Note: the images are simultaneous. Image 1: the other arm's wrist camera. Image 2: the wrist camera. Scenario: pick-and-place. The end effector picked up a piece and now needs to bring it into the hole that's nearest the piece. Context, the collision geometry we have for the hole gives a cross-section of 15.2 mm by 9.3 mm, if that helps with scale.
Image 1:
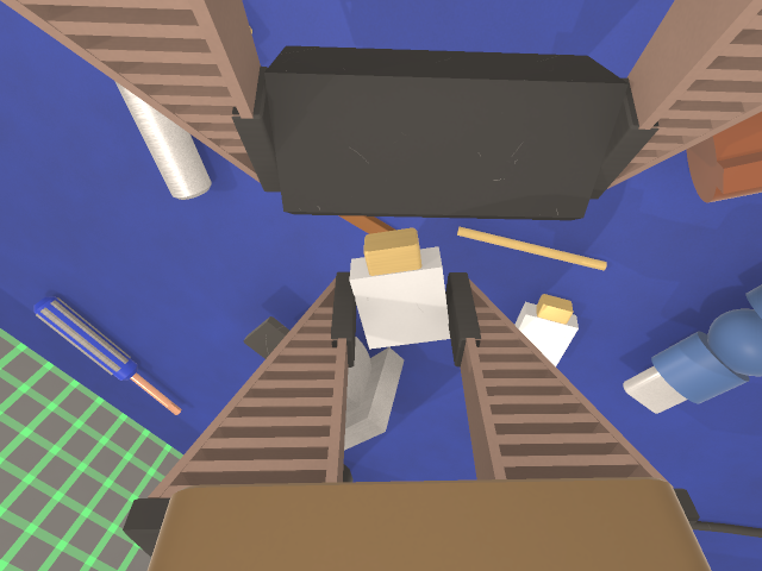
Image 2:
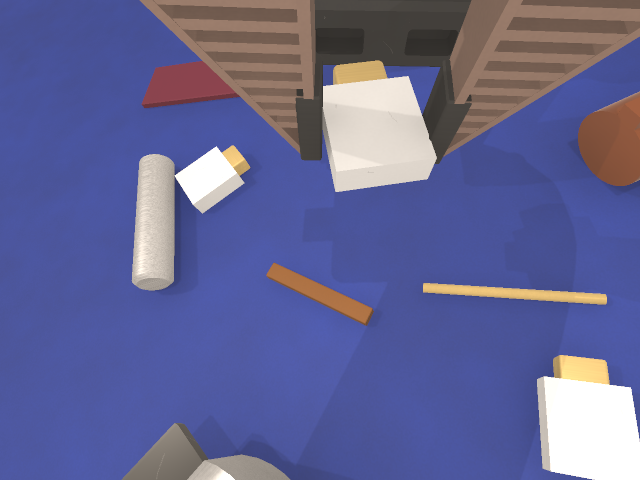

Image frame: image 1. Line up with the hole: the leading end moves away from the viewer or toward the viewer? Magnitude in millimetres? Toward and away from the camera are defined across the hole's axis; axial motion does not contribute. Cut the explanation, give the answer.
0 mm
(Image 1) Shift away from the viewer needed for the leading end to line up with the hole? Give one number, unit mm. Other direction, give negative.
0
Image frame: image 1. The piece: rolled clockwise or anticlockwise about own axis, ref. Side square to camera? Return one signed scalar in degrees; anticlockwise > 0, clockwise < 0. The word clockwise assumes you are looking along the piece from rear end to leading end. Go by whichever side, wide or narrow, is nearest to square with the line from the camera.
+5.5
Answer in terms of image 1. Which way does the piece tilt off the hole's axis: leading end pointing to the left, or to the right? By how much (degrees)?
Left, 10.9°
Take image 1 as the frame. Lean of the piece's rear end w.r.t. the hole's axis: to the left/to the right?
Right
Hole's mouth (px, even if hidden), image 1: (370, 195)
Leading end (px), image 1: (390, 239)
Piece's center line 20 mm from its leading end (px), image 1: (401, 294)
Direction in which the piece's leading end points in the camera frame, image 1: [-0.16, -0.77, -0.62]
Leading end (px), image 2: (356, 74)
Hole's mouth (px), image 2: (339, 41)
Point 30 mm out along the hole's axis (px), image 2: (338, 116)
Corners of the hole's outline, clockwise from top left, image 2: (314, 27), (365, 28), (362, 54), (315, 54)
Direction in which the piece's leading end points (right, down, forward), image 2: [-0.17, -0.90, 0.41]
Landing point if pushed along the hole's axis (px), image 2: (356, 43)
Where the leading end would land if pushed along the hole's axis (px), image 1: (391, 194)
